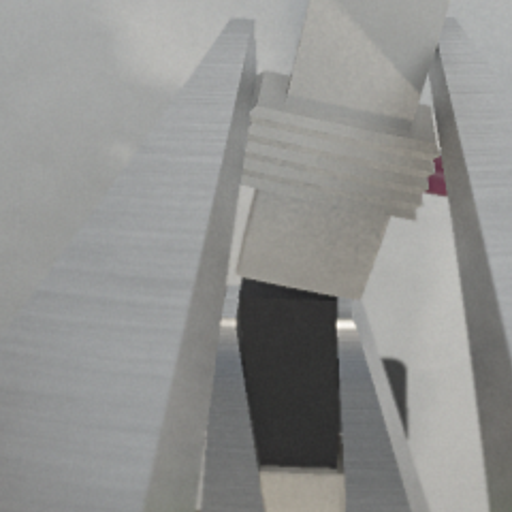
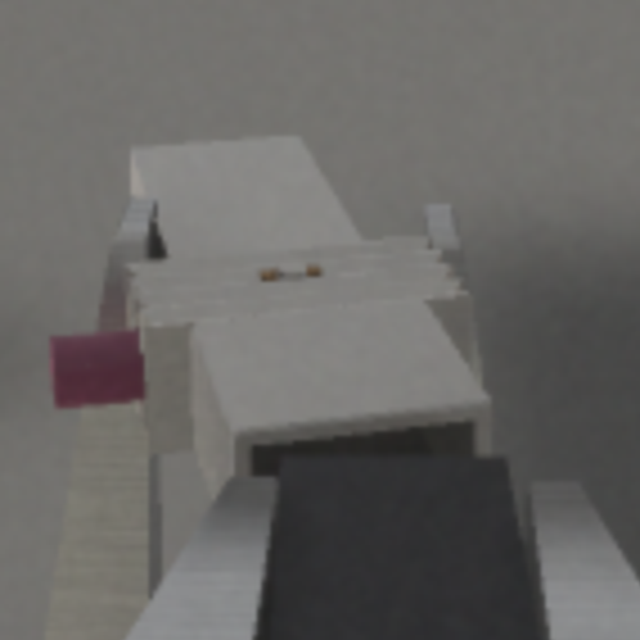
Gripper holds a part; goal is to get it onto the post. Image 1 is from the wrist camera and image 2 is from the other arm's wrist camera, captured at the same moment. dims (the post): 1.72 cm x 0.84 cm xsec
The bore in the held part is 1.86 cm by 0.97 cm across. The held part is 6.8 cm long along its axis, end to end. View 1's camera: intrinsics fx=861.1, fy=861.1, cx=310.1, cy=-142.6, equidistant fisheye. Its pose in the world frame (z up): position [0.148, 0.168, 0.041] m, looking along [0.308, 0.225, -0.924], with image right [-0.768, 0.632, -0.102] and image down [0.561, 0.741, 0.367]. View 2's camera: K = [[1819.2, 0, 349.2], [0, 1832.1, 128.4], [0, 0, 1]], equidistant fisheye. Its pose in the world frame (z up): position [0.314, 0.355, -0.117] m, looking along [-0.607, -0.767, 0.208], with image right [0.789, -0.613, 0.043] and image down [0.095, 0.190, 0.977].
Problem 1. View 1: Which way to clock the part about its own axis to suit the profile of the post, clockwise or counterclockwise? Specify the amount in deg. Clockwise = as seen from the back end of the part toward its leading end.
Counterclockwise, 0.1°
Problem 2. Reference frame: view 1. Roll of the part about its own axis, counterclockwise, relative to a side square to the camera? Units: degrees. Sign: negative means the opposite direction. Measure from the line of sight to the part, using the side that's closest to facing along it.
6.9
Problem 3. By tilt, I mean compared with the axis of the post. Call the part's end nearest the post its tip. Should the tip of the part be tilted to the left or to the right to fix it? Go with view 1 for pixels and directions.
The tip should be tilted to the right.
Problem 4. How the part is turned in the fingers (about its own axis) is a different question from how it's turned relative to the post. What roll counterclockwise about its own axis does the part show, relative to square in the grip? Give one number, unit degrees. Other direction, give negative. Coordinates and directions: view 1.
-1.4
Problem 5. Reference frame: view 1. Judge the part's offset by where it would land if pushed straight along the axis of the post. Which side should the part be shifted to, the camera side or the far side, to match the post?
The far side, 1.5 mm.
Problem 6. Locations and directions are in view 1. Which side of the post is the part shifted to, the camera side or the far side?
The camera side, 1.5 mm.
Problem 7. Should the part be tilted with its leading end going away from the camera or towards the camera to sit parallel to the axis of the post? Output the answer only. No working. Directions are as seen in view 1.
Away
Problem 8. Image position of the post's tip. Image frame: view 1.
(289, 282)
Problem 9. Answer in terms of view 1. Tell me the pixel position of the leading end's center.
(300, 266)
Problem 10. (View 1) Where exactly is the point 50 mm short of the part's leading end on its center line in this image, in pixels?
(374, 11)
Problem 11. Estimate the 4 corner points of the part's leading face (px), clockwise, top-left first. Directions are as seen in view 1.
(243, 231), (362, 255), (361, 302), (234, 276)
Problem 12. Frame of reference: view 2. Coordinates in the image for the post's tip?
(393, 504)
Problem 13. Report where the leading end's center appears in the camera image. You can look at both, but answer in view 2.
(363, 485)
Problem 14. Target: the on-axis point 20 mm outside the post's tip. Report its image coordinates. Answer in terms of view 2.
(386, 395)
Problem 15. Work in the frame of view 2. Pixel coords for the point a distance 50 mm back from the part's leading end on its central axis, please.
(245, 236)
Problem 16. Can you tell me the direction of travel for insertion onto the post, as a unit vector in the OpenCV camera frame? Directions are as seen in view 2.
[0.01, 0.29, -0.96]
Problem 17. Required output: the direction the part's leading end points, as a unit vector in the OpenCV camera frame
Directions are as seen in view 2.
[0.24, 0.35, -0.91]
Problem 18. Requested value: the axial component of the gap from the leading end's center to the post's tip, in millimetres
5.5 mm
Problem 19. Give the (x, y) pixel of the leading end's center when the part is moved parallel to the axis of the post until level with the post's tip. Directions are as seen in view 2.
(364, 518)
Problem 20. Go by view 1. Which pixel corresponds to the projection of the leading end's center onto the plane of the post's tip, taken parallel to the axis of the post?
(301, 288)
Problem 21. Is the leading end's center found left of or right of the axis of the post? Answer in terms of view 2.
Left
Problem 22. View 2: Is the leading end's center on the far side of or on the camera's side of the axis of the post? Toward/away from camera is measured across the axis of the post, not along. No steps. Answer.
Far side
